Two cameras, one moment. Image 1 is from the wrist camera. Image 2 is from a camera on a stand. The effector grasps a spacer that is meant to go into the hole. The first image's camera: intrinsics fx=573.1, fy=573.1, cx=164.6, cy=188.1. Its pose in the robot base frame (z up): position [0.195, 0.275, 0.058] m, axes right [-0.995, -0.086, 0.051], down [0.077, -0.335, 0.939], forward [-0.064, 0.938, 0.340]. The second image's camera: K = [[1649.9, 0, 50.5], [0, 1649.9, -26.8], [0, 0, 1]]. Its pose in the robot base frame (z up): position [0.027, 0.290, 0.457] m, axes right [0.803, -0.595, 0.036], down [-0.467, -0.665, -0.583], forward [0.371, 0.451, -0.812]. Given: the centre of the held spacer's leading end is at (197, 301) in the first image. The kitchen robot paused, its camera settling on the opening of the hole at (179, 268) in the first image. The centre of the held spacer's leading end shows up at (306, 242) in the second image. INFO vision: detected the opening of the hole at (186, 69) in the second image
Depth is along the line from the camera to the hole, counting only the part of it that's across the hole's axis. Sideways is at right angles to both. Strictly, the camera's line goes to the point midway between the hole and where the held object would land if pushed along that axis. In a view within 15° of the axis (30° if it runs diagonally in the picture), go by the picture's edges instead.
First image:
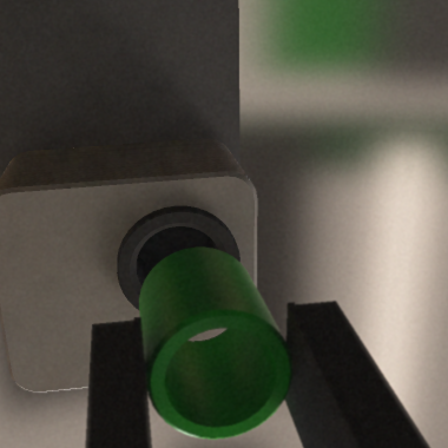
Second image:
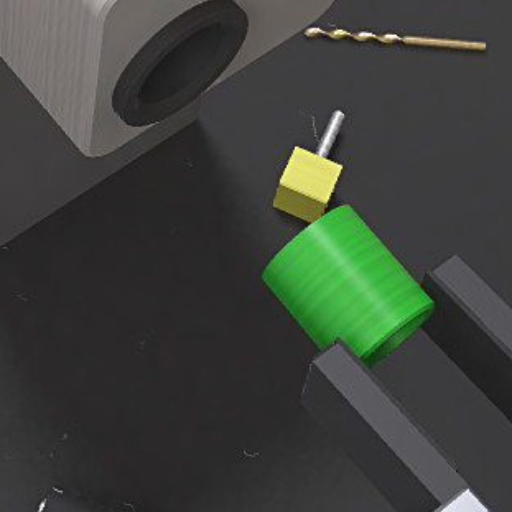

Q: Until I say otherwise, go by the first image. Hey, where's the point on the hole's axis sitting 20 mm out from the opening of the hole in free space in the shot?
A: (187, 303)
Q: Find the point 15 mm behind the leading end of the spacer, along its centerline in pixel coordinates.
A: (208, 337)
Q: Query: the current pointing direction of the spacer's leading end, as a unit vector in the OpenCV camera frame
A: [-0.09, -0.27, 0.96]
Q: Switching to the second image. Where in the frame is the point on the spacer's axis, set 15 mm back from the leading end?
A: (350, 294)
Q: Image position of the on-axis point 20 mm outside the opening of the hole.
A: (243, 131)
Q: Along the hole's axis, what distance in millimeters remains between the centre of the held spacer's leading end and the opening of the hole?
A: 44.5 mm
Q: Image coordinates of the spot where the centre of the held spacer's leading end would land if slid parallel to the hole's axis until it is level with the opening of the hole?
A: (181, 103)
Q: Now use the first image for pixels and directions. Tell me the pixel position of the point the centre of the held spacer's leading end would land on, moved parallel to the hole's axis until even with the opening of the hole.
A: (176, 222)
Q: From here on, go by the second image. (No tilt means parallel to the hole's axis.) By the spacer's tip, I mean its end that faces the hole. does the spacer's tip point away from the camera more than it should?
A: no
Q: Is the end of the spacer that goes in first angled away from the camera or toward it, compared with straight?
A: toward
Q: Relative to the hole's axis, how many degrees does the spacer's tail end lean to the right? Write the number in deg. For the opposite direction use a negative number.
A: -2
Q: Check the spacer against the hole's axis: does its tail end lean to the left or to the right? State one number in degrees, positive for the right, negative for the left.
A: -2
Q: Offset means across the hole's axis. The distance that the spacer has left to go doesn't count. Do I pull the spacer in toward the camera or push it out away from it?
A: Pull it in toward the camera, 13.9 mm.
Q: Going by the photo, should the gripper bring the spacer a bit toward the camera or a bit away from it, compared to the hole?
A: A bit toward the camera, 13.9 mm.
